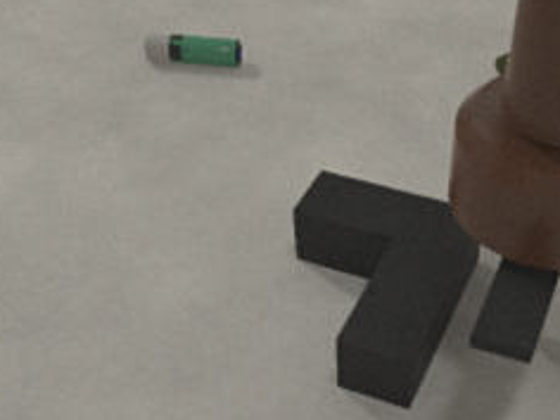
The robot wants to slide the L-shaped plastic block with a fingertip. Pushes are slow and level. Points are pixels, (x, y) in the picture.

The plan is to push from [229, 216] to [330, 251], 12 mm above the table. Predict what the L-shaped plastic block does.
It slides along with almost no turn.
